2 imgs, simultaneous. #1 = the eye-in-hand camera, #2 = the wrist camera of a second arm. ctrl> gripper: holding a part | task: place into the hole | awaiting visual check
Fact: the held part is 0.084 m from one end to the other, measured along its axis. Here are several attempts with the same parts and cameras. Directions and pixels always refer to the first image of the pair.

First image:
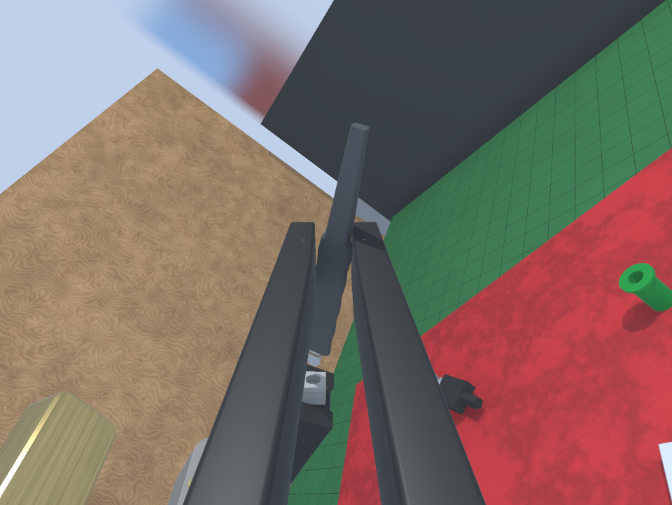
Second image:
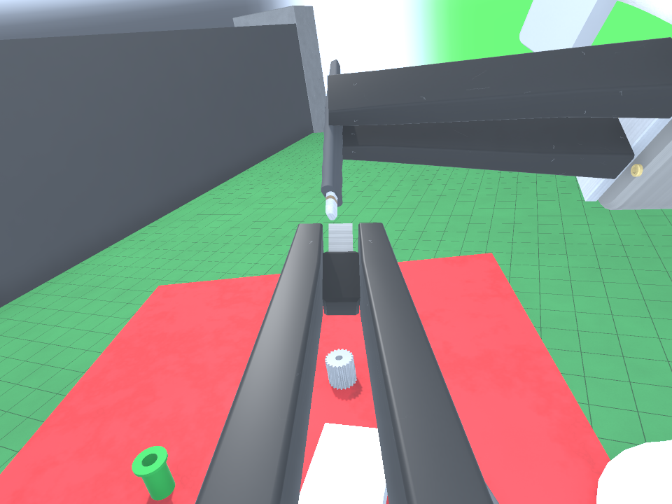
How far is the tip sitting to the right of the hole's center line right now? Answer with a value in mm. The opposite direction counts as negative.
0
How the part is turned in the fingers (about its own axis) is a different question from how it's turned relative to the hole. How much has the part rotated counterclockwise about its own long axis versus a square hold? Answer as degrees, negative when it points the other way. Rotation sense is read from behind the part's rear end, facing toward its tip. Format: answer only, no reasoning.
-25

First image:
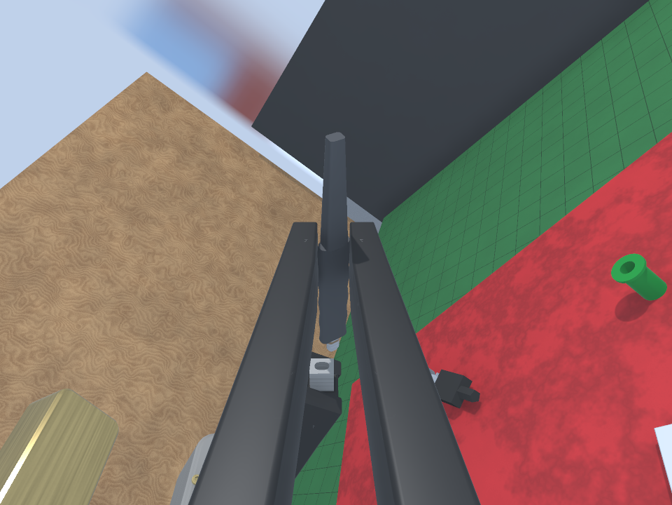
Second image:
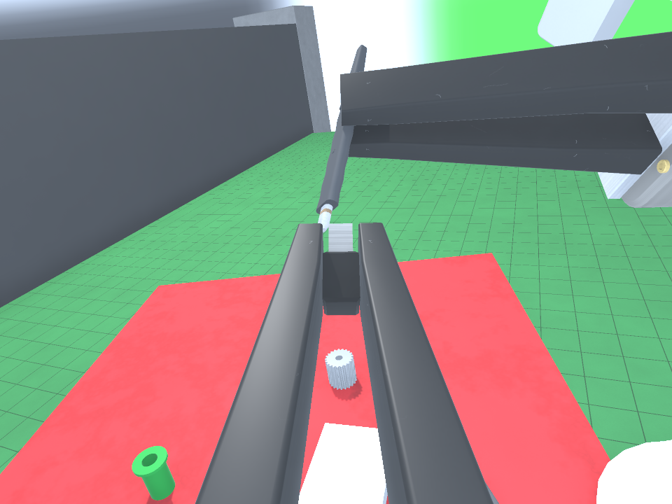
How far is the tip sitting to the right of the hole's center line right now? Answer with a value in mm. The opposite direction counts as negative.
4
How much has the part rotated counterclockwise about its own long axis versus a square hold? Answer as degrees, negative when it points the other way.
30

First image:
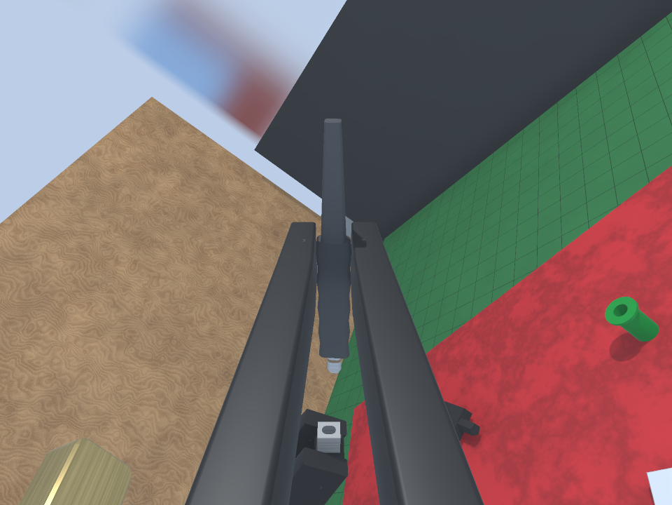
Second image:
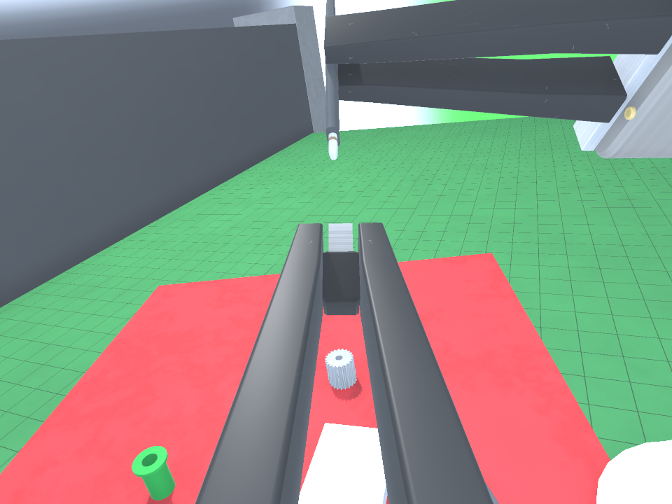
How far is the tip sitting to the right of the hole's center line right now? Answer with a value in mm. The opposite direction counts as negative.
2
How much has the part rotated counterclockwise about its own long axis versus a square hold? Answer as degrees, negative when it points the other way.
-5

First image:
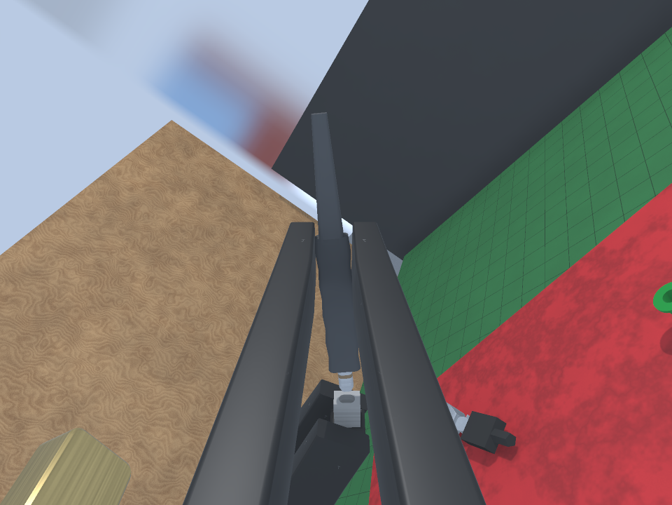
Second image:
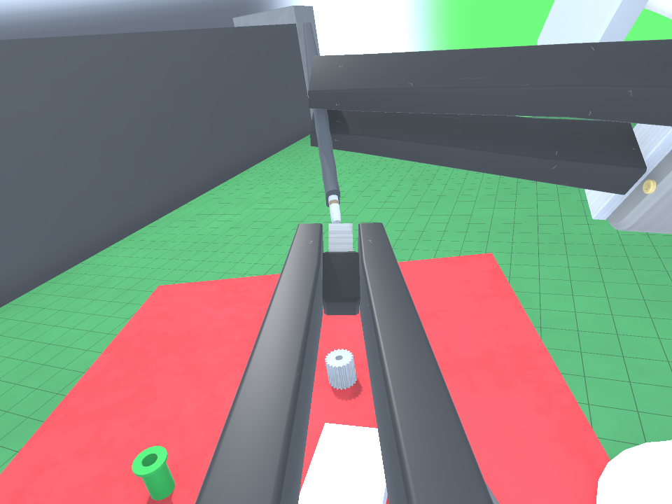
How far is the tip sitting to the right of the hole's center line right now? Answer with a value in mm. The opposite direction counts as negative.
0
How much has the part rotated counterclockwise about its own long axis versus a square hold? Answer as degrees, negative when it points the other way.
-1

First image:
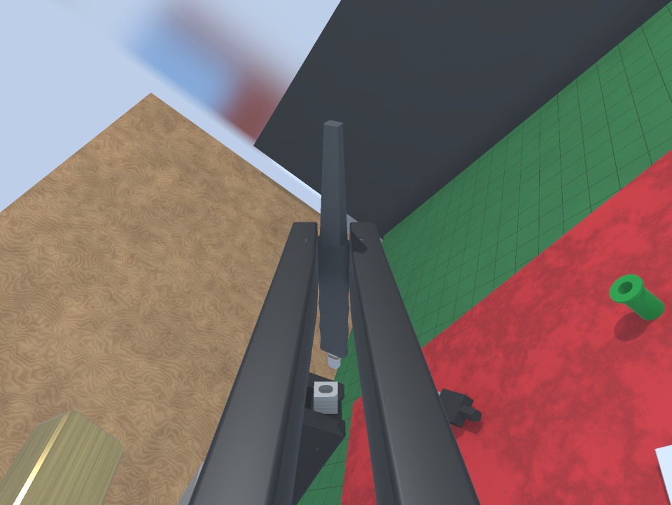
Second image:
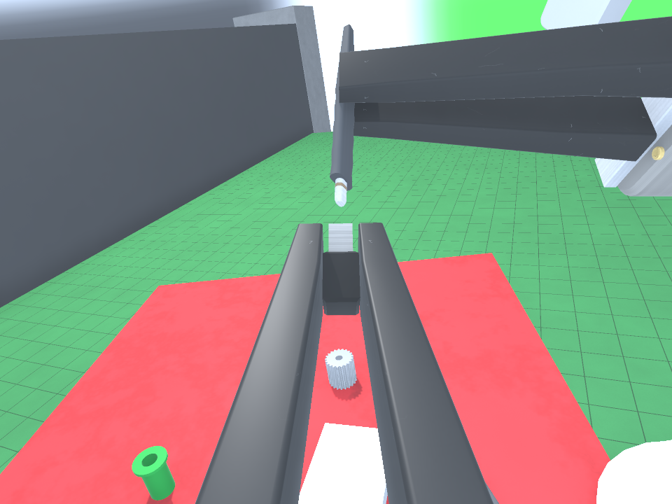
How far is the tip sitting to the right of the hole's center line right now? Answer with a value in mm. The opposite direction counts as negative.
3
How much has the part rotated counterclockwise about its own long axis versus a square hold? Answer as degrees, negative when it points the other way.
-29
